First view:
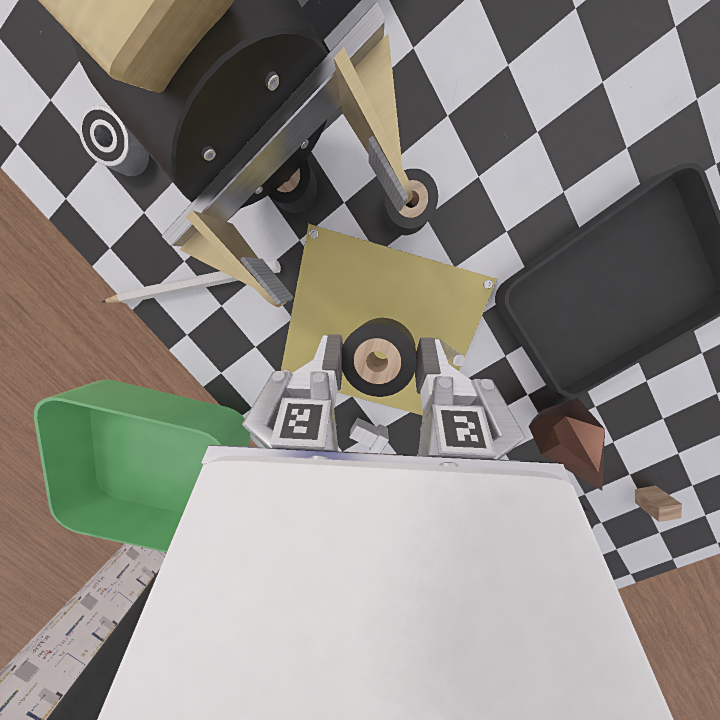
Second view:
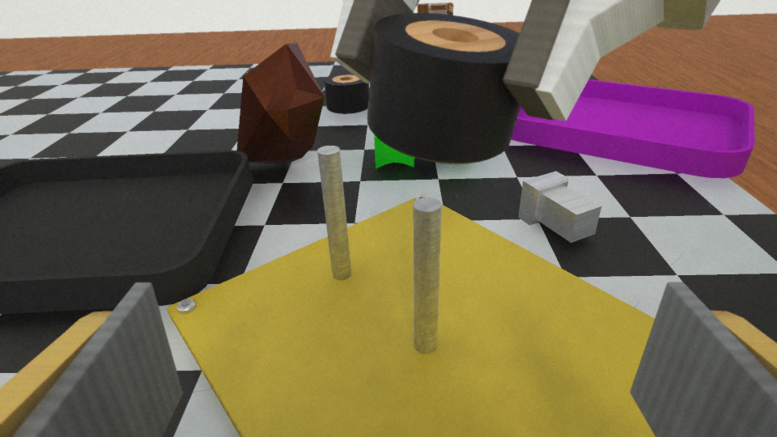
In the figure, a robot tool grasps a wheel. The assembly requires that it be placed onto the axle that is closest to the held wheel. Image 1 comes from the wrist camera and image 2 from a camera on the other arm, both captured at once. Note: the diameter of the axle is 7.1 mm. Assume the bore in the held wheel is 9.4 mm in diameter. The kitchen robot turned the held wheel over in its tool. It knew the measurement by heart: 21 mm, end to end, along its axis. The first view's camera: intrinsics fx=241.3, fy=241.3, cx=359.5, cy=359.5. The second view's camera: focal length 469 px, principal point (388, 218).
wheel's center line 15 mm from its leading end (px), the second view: (450, 63)
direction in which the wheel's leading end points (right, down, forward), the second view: [-0.10, 0.80, 0.60]
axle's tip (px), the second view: (427, 204)
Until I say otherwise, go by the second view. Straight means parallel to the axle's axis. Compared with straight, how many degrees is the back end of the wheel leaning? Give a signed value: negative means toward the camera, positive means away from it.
-4.2°
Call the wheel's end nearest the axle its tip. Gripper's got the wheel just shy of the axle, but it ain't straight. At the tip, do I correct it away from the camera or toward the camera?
Toward
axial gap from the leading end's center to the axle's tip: 19.8 mm
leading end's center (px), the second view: (438, 129)
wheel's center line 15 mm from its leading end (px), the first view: (378, 358)
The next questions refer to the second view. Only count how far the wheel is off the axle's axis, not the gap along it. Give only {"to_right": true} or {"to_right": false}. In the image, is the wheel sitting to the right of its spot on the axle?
{"to_right": true}
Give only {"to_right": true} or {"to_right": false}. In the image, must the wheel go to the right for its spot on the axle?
{"to_right": false}
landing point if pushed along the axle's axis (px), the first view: (381, 341)
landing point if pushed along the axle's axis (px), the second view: (436, 204)
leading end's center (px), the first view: (382, 349)
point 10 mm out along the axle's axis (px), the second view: (427, 168)
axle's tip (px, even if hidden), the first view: (384, 339)
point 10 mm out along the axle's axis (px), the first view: (385, 343)
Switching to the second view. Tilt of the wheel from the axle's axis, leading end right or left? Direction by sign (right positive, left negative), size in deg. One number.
-8.2
